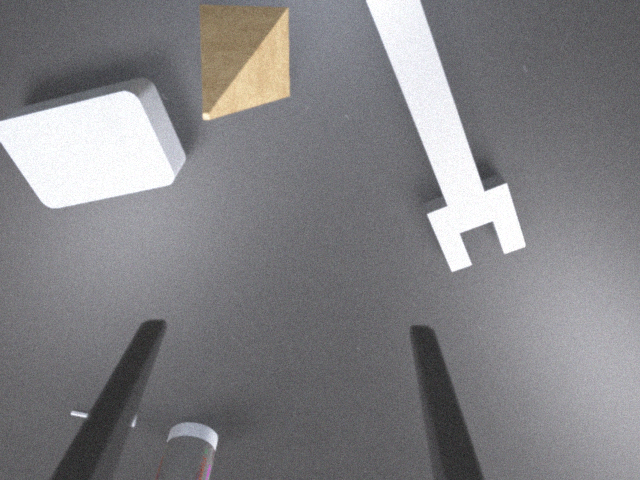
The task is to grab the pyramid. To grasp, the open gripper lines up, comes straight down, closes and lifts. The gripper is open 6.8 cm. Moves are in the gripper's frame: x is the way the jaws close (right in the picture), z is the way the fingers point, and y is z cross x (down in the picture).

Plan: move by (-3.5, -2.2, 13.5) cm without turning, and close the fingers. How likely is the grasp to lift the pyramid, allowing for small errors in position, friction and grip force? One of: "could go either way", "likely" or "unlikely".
likely
